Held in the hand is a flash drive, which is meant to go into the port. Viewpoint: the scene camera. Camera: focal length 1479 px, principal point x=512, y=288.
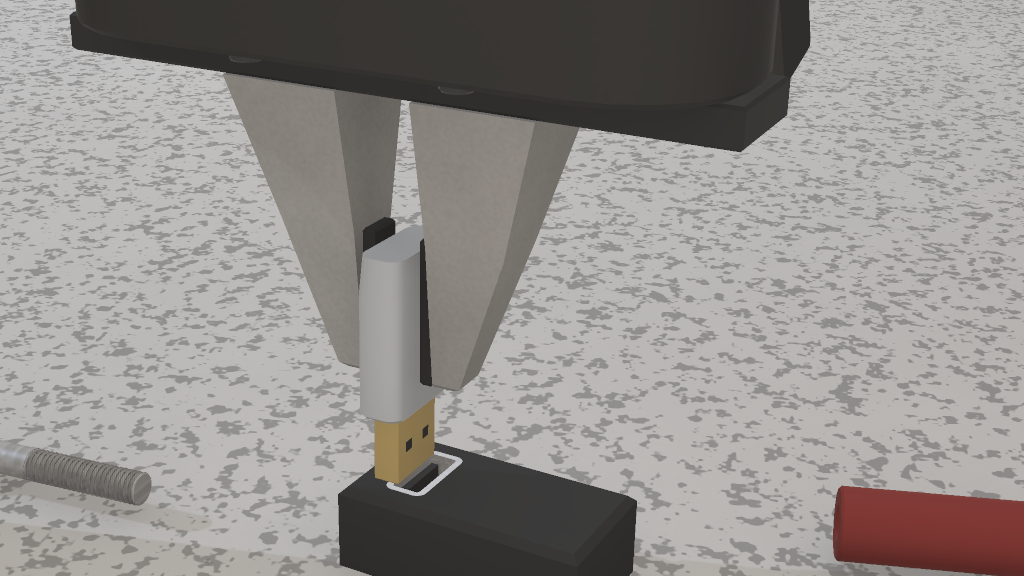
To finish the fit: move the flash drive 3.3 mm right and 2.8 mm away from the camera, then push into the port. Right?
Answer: Yes. It's already straight, so go ahead.

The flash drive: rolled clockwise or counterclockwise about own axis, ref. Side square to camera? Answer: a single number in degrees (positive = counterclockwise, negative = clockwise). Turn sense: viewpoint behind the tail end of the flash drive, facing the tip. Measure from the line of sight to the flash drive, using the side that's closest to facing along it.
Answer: -30

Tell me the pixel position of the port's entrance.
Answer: x=425, y=472

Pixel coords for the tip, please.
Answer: x=404, y=466

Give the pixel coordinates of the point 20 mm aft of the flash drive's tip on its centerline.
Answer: x=405, y=354

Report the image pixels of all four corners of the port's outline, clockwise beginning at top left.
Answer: x=392, y=485, x=431, y=453, x=456, y=460, x=418, y=493

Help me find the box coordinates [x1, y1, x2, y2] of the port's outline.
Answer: [392, 453, 456, 493]

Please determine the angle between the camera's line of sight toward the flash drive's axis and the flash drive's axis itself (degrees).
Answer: 61°

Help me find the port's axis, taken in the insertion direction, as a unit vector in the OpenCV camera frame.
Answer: [-0.02, 0.93, 0.38]

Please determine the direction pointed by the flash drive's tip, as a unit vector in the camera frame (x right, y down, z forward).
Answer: [-0.03, 0.93, 0.37]

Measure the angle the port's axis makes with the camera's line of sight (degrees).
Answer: 61°

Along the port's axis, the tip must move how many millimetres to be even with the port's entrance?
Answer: 2.8 mm

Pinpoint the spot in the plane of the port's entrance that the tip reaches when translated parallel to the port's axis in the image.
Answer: x=405, y=481
